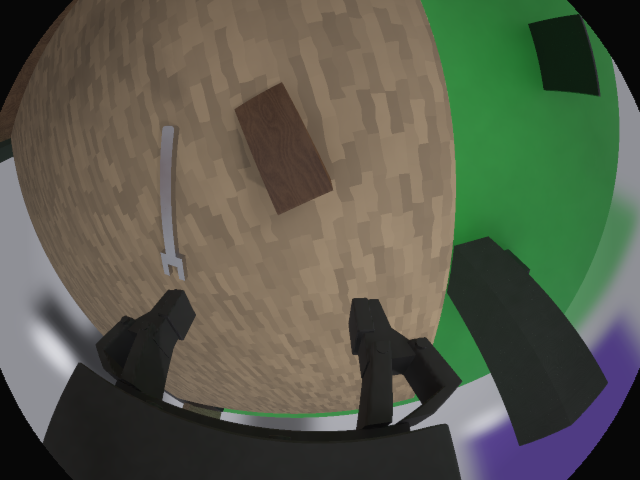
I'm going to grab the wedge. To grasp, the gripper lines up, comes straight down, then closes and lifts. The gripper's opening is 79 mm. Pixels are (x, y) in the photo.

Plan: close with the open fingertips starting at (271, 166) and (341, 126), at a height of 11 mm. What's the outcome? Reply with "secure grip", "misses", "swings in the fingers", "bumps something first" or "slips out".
bumps something first
